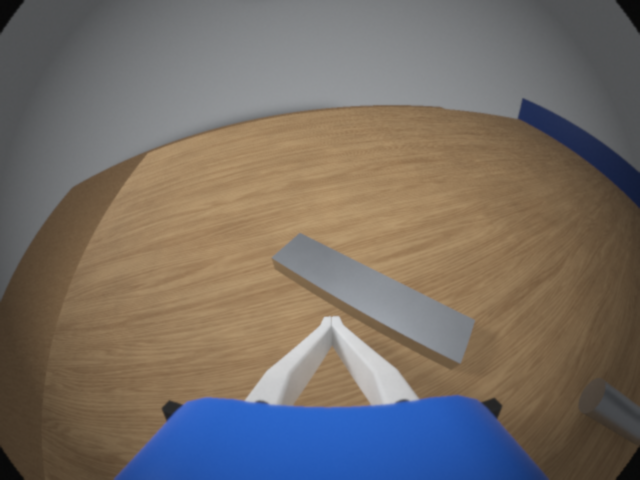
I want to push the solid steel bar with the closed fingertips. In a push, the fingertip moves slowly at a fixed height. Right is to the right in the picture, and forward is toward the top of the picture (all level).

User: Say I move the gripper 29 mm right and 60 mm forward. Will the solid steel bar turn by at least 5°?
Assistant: Yes.

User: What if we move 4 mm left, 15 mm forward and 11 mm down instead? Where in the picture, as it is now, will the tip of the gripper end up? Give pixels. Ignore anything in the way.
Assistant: (326, 315)
